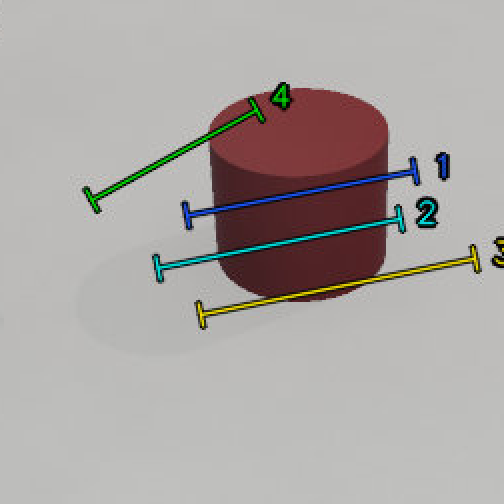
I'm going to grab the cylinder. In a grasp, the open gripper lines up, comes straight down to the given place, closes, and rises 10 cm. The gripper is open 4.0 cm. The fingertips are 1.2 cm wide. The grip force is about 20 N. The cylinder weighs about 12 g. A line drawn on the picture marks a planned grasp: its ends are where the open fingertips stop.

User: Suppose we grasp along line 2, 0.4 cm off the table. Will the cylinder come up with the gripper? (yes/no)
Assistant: yes
